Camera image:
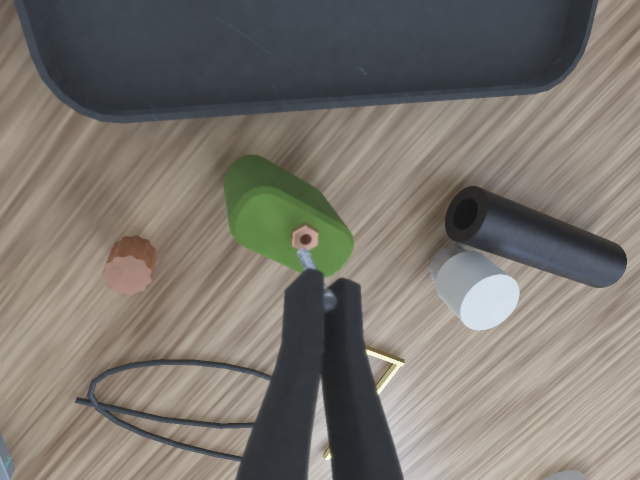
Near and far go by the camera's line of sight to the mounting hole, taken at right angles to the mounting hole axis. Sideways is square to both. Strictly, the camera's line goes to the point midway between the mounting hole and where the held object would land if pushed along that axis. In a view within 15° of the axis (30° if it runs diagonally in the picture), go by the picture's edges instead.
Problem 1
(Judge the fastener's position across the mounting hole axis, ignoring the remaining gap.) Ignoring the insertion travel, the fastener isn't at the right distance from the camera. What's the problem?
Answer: It's too far from the camera.

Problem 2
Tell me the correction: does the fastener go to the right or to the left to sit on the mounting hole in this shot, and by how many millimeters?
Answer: To the right, 2.8 millimeters
